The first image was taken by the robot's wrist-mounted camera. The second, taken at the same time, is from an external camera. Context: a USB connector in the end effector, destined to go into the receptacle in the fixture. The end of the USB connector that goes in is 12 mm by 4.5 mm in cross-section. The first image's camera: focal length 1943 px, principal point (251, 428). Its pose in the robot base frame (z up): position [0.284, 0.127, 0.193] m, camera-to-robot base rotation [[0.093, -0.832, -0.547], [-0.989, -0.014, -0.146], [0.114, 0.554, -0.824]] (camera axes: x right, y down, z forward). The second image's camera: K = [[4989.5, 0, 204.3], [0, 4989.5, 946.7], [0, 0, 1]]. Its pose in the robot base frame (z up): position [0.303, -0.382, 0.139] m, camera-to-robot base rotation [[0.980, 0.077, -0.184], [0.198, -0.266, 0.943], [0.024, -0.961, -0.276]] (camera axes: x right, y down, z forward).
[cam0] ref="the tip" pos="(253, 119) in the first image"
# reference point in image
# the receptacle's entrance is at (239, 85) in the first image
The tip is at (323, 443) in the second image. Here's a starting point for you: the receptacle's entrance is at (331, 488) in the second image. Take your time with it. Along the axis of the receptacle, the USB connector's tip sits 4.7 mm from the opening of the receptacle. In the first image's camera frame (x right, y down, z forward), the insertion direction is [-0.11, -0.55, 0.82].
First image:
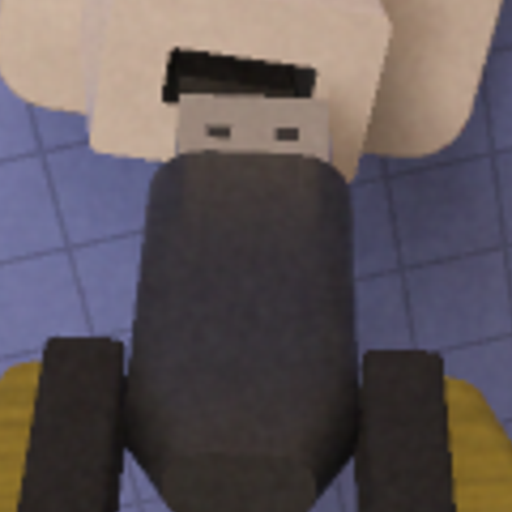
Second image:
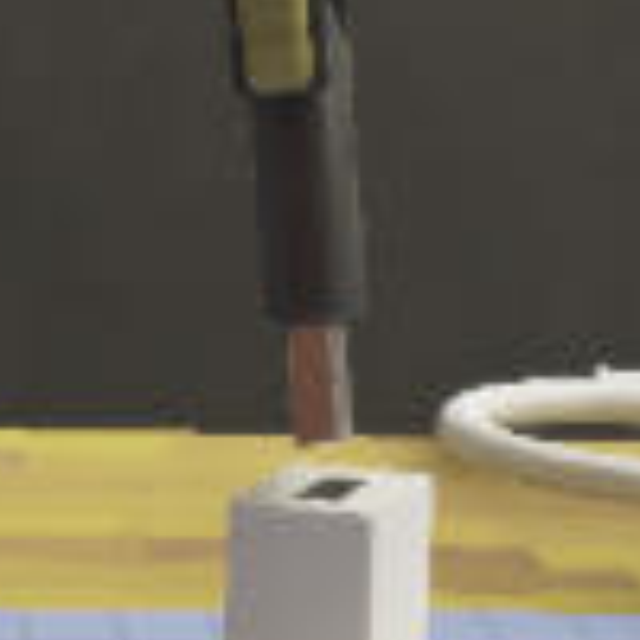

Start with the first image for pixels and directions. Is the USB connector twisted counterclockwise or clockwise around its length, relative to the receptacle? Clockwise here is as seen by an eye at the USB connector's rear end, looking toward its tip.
Counterclockwise
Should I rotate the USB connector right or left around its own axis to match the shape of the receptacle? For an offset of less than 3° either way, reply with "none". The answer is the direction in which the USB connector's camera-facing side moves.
Right
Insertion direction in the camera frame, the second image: [-0.02, 0.96, 0.28]
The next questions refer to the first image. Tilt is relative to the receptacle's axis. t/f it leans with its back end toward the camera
false
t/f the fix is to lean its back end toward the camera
true
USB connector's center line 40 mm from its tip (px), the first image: (240, 443)
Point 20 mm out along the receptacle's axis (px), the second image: (337, 290)
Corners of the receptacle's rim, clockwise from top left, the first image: (170, 46), (318, 68), (306, 122), (159, 102)
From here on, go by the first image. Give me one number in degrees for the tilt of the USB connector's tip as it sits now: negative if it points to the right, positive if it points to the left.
-9°
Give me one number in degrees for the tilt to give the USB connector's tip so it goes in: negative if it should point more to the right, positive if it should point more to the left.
+9°
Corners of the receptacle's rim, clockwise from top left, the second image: (290, 497), (325, 476), (371, 480), (338, 501)
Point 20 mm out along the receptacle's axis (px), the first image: (268, 196)
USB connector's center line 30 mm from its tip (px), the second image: (302, 140)
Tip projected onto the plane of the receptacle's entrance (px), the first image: (246, 95)
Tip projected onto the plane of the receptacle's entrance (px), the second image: (321, 489)
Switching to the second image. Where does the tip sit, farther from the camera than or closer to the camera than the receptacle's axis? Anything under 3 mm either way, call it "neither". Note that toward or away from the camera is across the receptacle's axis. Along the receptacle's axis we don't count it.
neither
